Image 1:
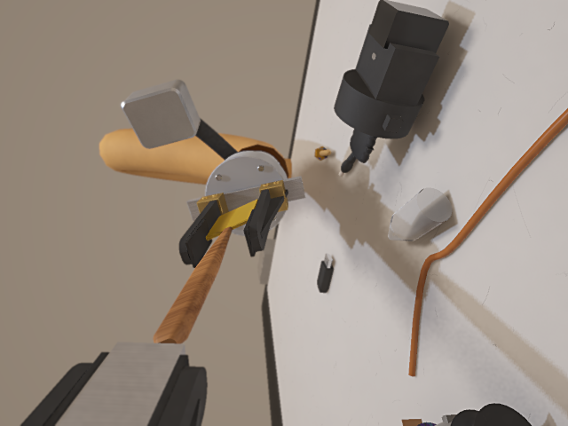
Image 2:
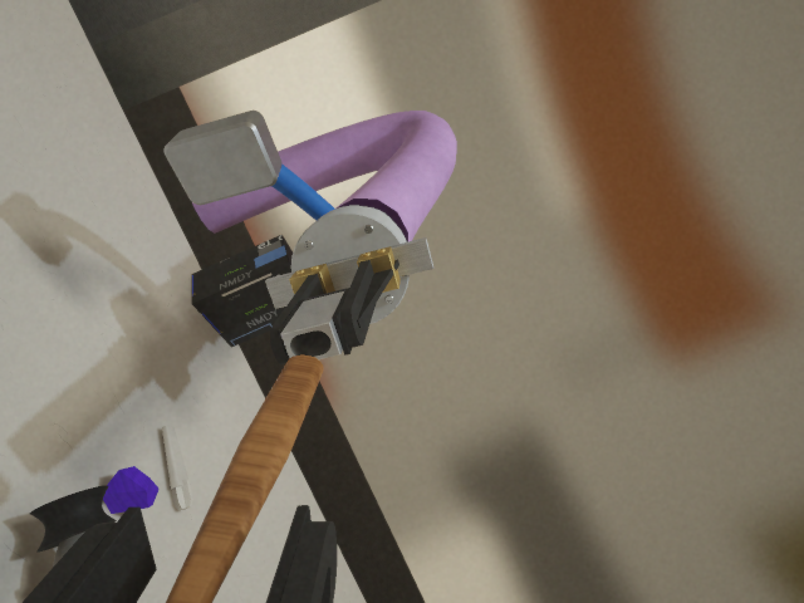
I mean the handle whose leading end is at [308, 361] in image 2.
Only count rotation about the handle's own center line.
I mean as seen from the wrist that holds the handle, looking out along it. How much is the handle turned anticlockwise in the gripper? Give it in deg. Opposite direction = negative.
-13

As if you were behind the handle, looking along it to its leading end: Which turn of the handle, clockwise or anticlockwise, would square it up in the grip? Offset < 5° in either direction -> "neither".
Anticlockwise

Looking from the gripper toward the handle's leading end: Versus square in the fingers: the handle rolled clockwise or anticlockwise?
Clockwise

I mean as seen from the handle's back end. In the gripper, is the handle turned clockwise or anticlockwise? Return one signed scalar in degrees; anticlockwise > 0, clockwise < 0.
-13
